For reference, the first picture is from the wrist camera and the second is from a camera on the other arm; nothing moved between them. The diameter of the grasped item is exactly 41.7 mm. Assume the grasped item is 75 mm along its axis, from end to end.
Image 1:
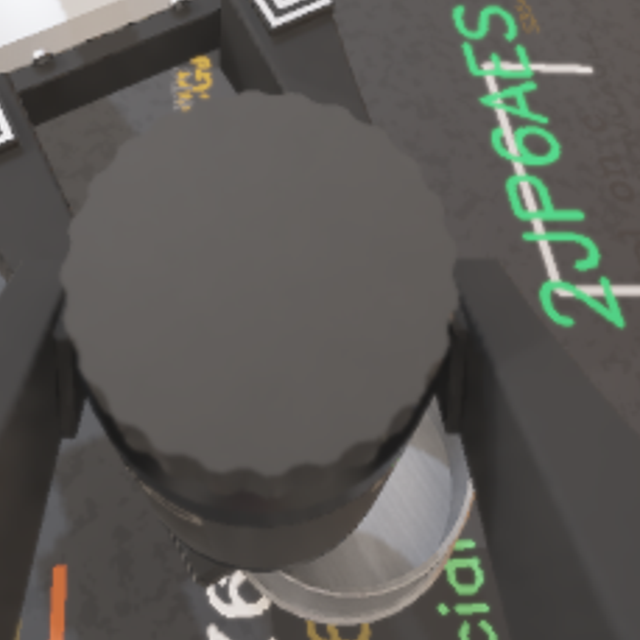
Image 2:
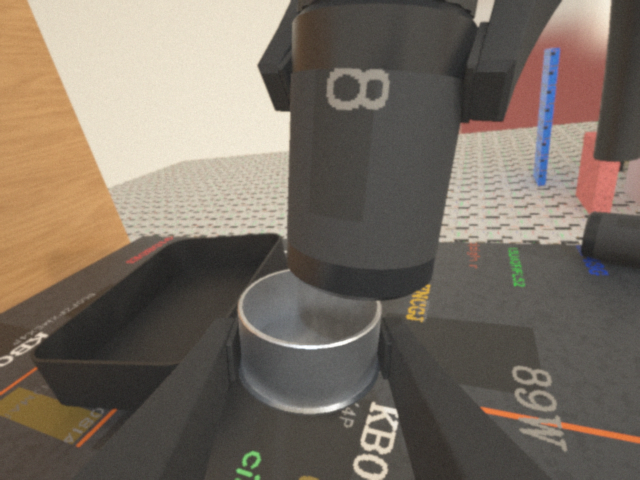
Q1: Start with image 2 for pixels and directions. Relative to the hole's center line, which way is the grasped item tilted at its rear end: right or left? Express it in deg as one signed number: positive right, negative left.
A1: 2
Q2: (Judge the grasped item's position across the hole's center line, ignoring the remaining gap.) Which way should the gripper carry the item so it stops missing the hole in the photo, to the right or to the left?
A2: It should carry it to the left.
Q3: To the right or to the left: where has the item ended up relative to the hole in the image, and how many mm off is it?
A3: To the right, 14 mm
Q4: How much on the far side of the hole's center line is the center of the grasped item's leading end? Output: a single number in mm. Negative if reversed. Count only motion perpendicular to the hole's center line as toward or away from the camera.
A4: -5
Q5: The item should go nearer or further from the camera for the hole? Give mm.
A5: Further, 5 mm.
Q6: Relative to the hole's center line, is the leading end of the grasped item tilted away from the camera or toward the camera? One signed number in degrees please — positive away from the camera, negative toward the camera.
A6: -3
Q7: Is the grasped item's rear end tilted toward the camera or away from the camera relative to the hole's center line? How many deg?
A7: Away, 3°
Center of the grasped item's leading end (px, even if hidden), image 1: (262, 429)
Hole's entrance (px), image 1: (347, 447)
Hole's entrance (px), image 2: (310, 299)
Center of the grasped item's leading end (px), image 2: (357, 268)
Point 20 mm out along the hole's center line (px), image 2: (310, 243)
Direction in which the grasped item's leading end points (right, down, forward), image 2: [-0.06, 0.94, 0.34]
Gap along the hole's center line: 15 mm
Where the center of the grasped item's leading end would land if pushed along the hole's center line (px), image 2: (354, 311)
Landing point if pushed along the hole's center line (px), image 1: (261, 453)
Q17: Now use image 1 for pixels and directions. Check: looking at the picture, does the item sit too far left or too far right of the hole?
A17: Too far left
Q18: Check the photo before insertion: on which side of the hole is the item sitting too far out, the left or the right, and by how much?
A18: The left, 15 mm
